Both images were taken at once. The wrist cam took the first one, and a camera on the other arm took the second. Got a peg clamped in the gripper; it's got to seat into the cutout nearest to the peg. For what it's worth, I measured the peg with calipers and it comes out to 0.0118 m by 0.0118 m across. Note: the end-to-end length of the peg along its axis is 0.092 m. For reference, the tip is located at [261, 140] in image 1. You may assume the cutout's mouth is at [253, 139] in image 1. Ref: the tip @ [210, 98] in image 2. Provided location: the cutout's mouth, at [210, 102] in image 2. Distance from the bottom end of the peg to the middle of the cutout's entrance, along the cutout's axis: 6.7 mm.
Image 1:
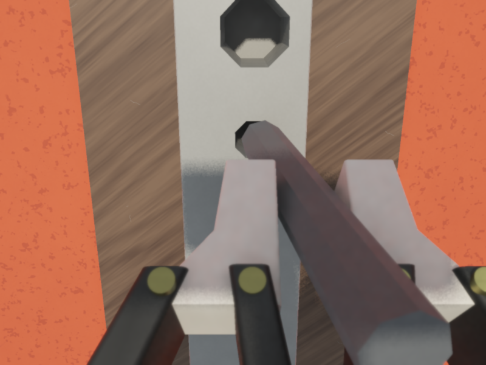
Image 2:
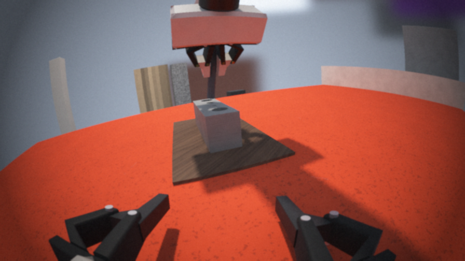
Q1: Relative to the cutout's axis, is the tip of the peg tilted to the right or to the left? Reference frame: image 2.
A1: Left
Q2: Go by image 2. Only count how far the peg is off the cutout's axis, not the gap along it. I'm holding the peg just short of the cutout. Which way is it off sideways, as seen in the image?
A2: Right.
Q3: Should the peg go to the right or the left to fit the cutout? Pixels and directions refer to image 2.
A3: It should go to the left.
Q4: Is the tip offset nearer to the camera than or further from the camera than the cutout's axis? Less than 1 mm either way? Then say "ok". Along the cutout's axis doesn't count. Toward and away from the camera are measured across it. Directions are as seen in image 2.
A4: Further
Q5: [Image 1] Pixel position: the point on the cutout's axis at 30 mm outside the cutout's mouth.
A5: [256, 168]
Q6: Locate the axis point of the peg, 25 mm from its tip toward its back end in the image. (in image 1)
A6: [280, 168]
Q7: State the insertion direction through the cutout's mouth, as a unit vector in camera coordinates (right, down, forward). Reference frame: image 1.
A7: [0.00, -0.33, 0.94]
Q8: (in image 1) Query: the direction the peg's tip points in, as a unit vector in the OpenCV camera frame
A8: [-0.15, -0.37, 0.92]
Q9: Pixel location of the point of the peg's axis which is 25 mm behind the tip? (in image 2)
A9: [211, 83]
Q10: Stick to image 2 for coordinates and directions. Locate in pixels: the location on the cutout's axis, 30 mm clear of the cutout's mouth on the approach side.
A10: [208, 84]
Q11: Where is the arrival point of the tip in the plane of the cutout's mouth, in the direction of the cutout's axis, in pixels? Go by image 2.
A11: [211, 102]
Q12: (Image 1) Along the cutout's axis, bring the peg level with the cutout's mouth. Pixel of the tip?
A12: [261, 135]
